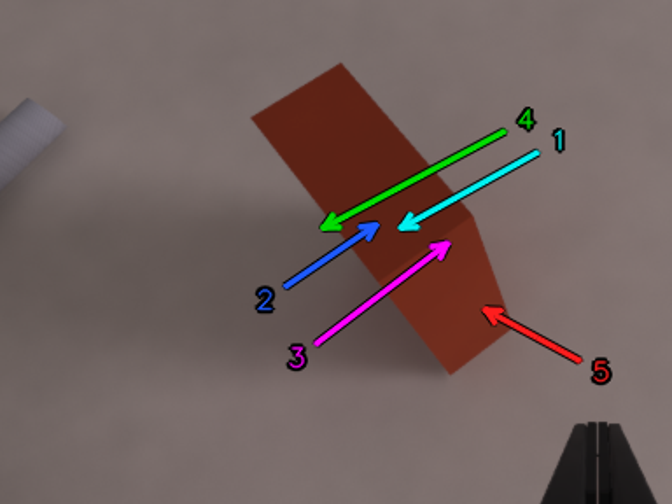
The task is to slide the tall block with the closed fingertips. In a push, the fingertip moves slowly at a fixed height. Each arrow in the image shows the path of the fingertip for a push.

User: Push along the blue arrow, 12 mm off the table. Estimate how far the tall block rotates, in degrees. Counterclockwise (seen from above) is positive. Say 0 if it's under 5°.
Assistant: -22
